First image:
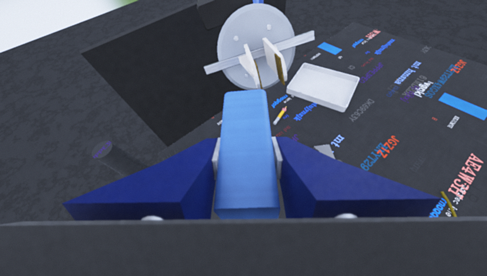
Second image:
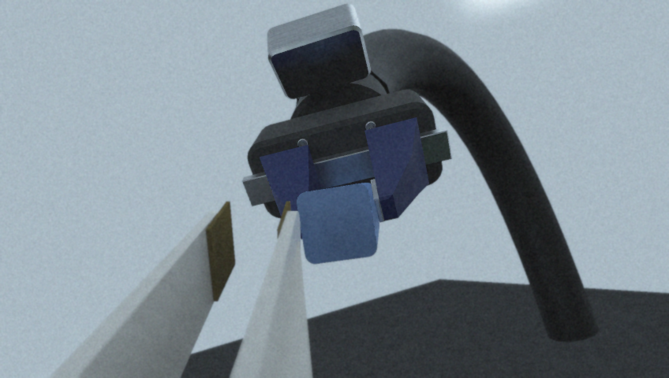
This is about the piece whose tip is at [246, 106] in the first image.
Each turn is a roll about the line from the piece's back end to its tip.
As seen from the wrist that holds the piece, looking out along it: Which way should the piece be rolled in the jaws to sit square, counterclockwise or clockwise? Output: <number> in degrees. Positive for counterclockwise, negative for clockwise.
-4
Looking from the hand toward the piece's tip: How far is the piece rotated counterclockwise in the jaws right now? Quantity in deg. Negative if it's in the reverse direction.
+4
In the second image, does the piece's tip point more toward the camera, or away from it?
toward
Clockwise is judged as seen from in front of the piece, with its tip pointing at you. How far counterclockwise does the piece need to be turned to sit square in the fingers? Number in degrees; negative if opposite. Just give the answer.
+4
